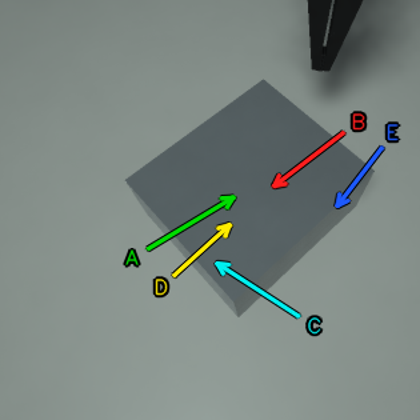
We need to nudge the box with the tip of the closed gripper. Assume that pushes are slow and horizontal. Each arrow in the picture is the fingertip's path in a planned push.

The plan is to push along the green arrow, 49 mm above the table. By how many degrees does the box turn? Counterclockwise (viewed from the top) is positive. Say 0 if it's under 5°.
0
